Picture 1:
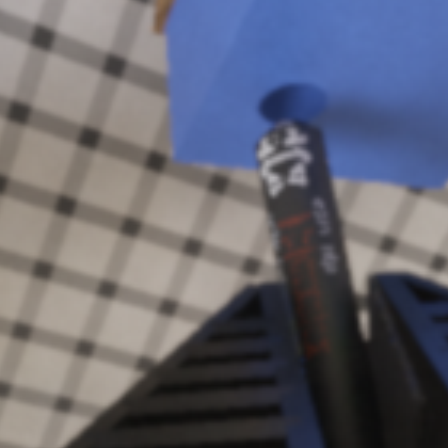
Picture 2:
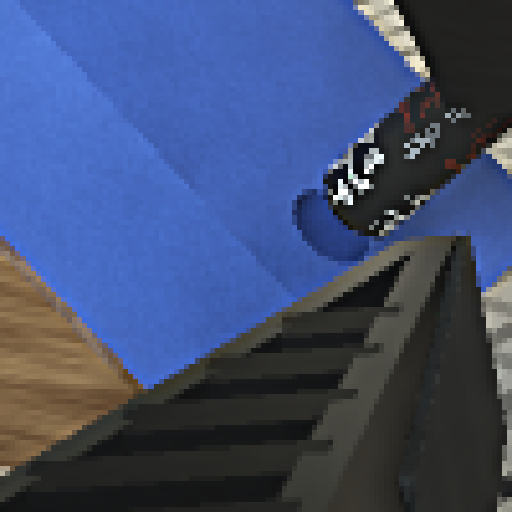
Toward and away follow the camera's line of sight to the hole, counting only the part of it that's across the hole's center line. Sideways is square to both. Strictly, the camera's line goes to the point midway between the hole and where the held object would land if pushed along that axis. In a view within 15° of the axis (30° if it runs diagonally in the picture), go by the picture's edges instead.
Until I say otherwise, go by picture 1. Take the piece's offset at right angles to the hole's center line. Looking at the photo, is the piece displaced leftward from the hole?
Yes
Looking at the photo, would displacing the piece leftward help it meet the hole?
No
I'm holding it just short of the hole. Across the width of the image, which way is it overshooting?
To the left.
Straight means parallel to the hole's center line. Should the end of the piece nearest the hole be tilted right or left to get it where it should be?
right
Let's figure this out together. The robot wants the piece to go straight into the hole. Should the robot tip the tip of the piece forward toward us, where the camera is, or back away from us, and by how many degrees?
Back away from us, 5.0 degrees.
